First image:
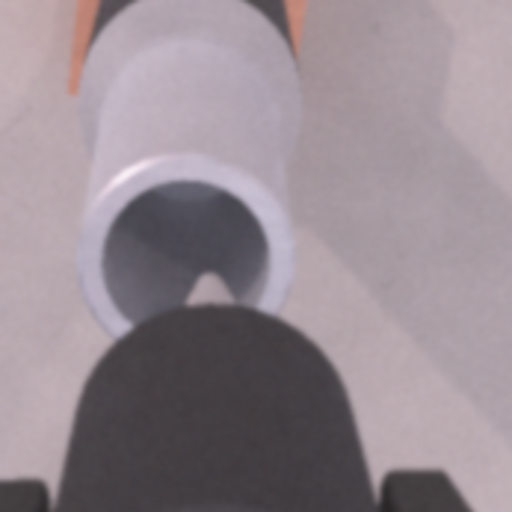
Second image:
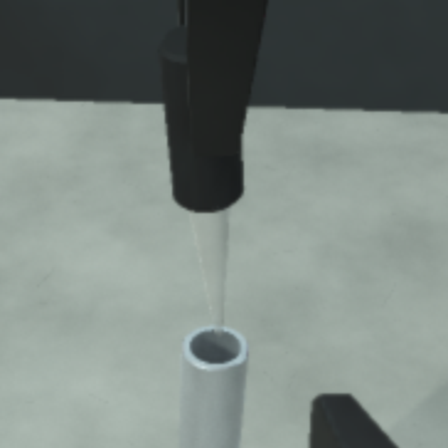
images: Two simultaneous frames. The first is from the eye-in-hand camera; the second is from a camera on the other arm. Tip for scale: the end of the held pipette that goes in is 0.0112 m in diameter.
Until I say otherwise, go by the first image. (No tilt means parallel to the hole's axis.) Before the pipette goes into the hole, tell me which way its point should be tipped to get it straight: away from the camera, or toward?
Toward
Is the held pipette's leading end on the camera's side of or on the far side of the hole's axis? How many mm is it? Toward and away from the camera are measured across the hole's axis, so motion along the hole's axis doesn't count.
Far side, 0.9 mm
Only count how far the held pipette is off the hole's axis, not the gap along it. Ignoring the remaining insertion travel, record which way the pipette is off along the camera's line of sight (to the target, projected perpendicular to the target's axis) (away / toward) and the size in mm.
Away, 0.9 mm
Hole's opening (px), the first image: [185, 263]
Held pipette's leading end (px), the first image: [210, 286]
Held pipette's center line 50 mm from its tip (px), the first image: [214, 462]
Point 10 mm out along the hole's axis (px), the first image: [184, 301]
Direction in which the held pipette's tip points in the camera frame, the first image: [0.02, -0.38, 0.93]
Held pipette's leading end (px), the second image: [218, 332]
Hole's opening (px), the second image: [215, 346]
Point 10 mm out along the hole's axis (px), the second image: [217, 318]
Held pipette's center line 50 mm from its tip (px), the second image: [207, 177]
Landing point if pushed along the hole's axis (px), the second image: [218, 341]
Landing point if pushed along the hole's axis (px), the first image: [210, 274]
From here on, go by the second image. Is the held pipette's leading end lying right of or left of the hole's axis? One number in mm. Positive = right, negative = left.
0.7
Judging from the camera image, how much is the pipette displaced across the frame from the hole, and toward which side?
0.7 mm toward the right
